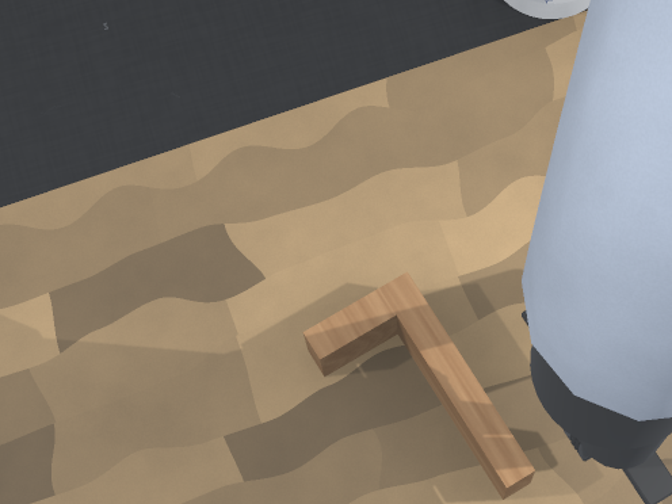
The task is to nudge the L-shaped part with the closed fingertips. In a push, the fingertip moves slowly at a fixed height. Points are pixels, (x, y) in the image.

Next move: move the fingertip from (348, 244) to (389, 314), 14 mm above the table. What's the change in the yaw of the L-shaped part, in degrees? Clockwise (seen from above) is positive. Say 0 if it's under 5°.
0
